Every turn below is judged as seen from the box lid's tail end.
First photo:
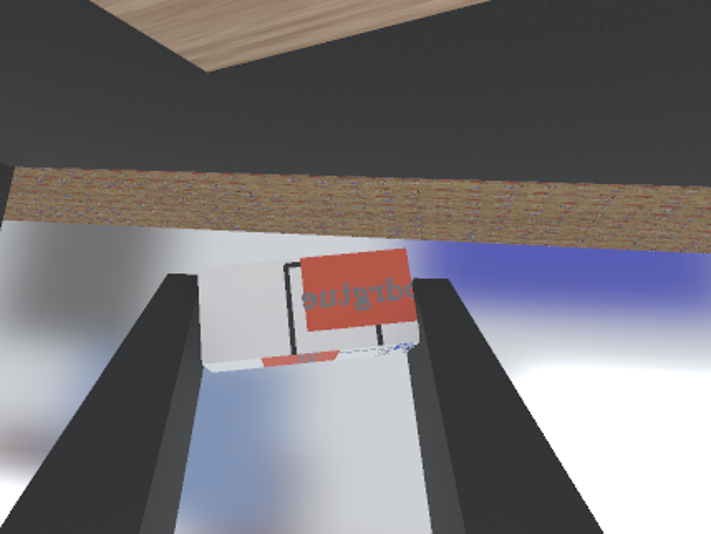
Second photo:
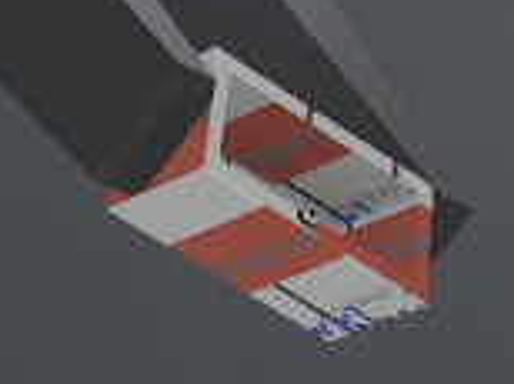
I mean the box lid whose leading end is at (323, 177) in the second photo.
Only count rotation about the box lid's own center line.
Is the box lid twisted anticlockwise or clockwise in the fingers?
Anticlockwise
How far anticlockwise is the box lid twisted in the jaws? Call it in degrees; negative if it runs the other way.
7
